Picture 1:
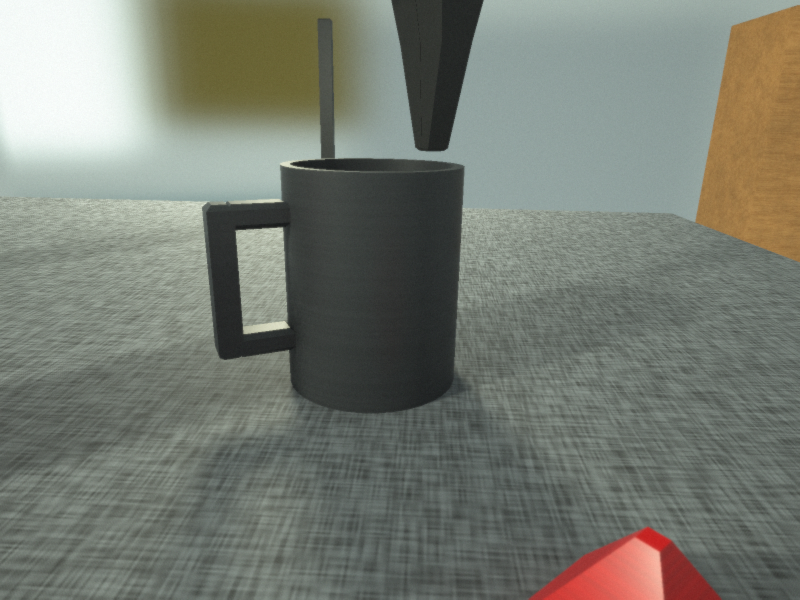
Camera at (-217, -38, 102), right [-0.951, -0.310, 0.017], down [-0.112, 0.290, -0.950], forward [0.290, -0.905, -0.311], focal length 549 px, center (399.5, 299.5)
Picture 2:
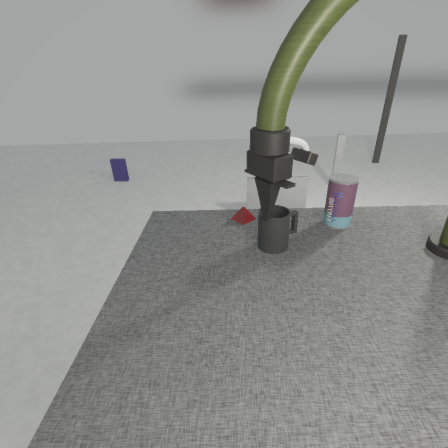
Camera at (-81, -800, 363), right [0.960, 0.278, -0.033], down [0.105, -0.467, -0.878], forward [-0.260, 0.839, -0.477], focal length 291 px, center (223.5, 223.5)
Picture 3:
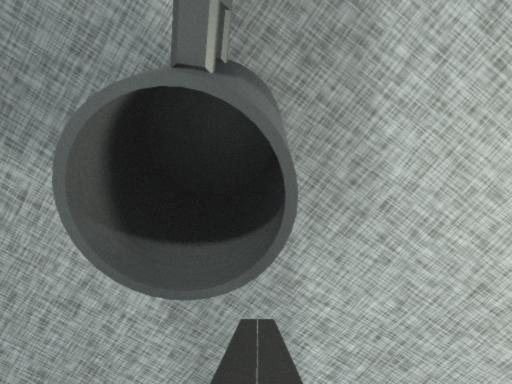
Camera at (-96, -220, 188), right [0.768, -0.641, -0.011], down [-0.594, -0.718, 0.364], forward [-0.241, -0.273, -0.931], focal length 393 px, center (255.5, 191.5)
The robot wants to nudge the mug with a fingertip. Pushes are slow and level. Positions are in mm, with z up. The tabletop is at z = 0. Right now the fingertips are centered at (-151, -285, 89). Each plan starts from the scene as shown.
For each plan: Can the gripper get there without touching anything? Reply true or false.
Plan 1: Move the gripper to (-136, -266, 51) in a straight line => false
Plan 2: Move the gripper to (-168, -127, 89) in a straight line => true
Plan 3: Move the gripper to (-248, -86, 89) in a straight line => true
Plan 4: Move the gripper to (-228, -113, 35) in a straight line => false
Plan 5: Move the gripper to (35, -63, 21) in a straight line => false
